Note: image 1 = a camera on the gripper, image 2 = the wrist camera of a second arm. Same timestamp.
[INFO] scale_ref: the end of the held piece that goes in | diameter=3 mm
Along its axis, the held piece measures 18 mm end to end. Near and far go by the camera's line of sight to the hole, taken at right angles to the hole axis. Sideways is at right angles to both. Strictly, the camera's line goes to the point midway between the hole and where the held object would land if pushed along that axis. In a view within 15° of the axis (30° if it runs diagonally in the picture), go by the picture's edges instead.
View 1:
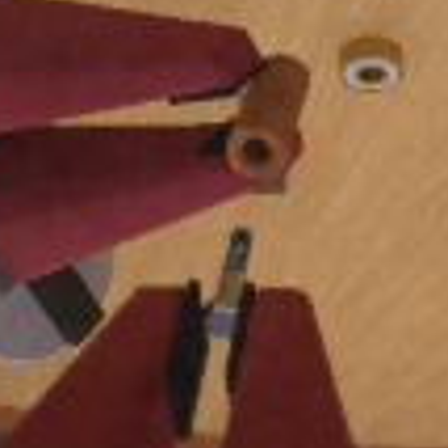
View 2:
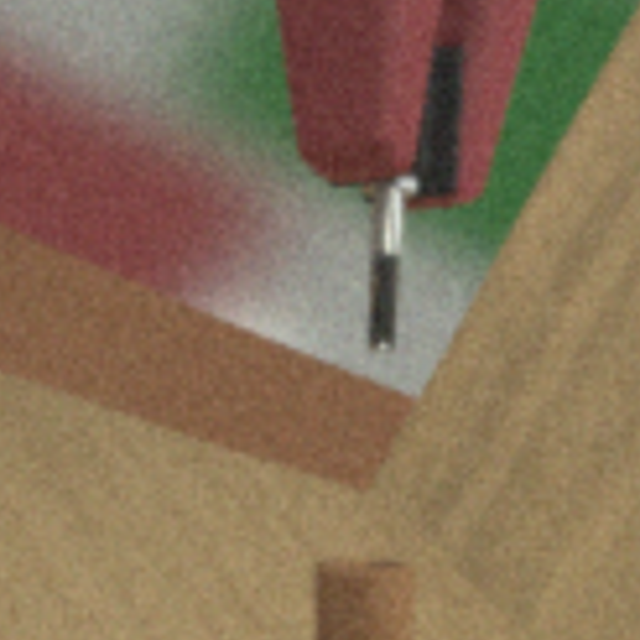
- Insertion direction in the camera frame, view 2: [-0.03, 1.00, -0.07]
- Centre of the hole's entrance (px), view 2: (364,564)
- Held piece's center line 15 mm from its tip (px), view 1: (226,308)
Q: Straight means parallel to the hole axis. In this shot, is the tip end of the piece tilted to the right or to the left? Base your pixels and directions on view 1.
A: It's tilted to the left.
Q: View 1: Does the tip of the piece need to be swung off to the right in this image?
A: Yes.
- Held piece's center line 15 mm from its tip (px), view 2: (388,197)
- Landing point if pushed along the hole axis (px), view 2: (374,561)
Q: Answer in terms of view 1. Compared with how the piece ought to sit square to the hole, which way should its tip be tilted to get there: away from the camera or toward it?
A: Toward it
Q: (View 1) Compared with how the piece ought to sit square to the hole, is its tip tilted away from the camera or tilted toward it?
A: Away from the camera
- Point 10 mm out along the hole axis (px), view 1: (241,192)
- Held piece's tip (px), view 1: (242,235)
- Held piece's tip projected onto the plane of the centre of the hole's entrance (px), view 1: (270,151)
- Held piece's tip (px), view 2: (381,350)
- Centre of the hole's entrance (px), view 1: (255,153)
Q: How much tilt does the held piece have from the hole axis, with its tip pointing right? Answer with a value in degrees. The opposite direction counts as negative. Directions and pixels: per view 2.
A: 0
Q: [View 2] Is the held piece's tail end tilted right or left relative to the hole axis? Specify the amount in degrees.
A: 0°
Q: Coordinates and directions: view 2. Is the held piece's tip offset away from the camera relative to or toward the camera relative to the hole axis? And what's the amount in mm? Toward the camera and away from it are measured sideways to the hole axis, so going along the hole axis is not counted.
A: Away, 2.2 mm
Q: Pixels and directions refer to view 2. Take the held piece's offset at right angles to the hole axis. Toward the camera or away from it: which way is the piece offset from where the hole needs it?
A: Away
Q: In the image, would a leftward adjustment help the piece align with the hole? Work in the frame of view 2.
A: Yes
